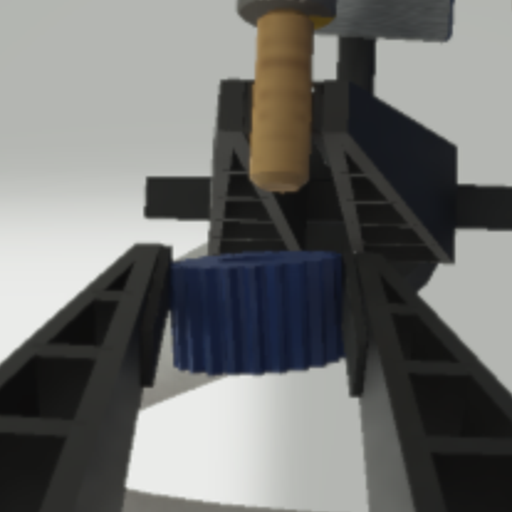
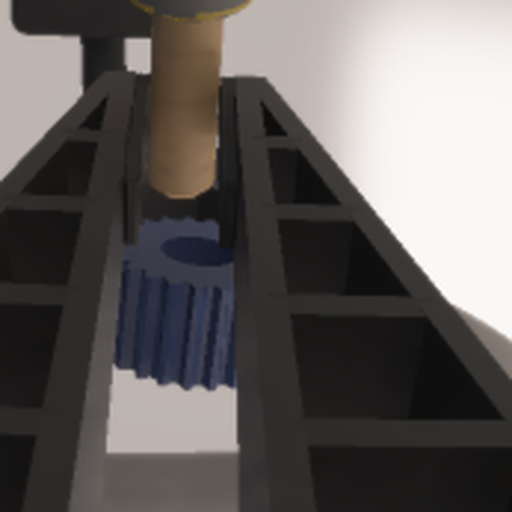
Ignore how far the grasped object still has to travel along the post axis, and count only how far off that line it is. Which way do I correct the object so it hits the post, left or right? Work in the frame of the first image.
right

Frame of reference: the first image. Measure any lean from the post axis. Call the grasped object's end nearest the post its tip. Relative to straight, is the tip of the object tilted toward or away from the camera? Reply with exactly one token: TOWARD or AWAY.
TOWARD

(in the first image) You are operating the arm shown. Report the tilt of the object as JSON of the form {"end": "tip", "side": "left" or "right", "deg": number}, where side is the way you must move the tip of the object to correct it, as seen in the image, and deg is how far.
{"end": "tip", "side": "right", "deg": 6}
